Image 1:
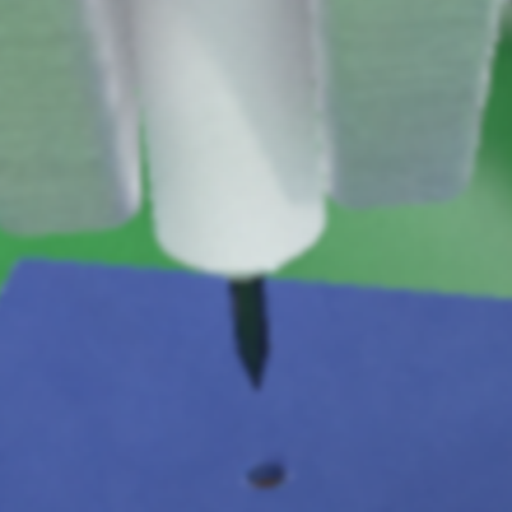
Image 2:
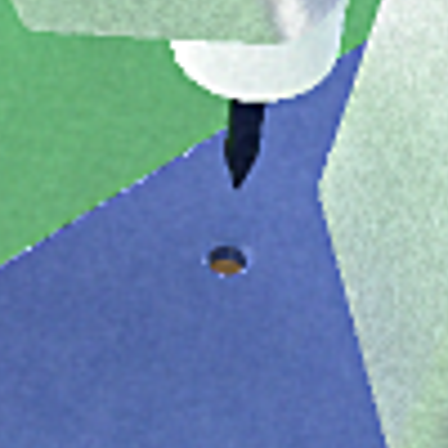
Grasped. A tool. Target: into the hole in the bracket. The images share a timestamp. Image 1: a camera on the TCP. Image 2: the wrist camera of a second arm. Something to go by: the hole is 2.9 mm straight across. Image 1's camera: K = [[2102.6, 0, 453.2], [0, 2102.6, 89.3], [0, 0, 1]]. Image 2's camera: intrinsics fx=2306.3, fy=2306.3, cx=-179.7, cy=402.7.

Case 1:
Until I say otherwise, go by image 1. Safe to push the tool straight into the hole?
Yes. It's lined up and straight, so push it straight in.
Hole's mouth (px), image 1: (266, 470)
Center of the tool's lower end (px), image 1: (257, 390)
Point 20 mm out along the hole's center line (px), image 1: (244, 250)
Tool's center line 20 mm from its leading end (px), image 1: (234, 158)
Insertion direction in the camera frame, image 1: [0.03, 0.85, 0.53]
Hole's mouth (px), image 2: (227, 255)
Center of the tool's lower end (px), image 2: (236, 188)
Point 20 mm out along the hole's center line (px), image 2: (251, 69)
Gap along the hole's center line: 7.6 mm
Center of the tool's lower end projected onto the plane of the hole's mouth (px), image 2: (228, 255)
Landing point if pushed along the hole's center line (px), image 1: (265, 470)
